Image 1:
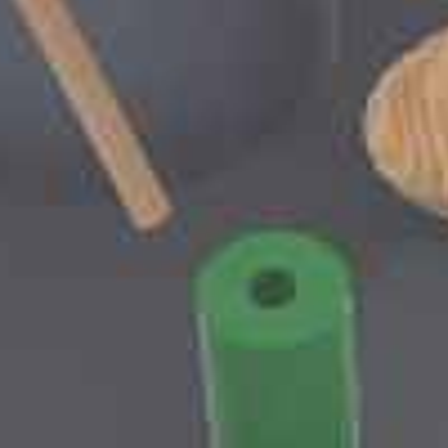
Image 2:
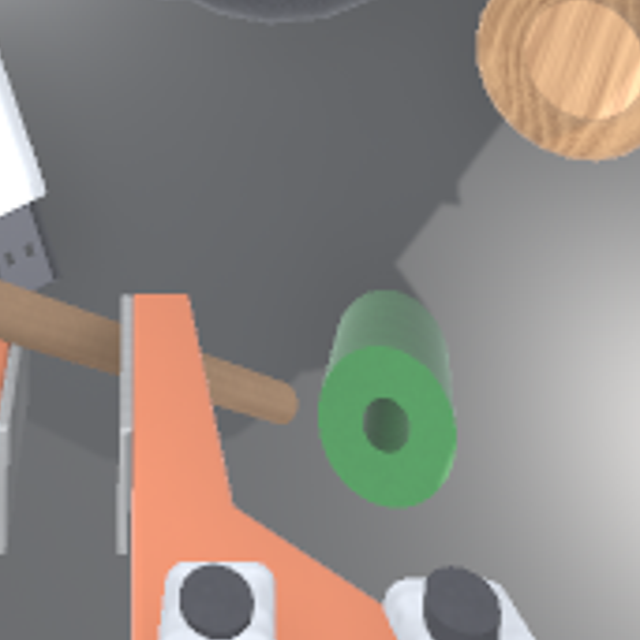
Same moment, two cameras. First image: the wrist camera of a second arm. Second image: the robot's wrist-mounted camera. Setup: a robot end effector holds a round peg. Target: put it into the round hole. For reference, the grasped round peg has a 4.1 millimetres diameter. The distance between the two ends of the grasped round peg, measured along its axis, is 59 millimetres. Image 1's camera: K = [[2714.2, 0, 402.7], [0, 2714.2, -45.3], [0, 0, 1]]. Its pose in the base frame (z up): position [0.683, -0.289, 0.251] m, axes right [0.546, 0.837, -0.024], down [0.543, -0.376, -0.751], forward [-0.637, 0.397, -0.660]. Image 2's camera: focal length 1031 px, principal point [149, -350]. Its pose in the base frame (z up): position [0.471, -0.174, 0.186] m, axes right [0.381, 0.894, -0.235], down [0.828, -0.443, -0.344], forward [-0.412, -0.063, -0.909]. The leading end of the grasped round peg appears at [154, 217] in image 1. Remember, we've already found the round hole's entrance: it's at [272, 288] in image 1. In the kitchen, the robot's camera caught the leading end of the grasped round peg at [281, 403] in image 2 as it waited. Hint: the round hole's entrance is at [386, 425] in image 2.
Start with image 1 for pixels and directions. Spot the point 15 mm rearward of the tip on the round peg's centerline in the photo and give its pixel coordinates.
[92, 100]
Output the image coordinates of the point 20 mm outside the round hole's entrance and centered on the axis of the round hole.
[261, 157]
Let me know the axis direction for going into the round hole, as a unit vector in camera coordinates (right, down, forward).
[0.02, 0.75, 0.66]
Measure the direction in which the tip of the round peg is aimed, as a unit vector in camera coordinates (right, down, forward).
[0.39, 0.84, 0.37]
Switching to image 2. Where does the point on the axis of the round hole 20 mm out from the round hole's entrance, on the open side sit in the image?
[381, 490]
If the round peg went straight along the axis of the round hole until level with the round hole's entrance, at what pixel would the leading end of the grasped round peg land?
[290, 379]
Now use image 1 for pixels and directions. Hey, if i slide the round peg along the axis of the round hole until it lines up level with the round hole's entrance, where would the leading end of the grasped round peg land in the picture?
[161, 276]
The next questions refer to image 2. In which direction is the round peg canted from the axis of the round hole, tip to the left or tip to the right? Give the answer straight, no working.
Right
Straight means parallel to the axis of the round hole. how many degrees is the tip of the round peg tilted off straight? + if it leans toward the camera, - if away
-15°
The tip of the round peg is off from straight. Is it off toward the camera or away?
away
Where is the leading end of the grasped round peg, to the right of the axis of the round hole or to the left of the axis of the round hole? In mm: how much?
Left, 12 mm
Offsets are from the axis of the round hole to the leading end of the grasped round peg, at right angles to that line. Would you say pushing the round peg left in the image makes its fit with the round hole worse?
Yes
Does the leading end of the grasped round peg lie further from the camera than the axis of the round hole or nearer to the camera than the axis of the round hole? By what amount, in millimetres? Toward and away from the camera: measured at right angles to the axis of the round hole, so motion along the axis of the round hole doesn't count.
0 mm
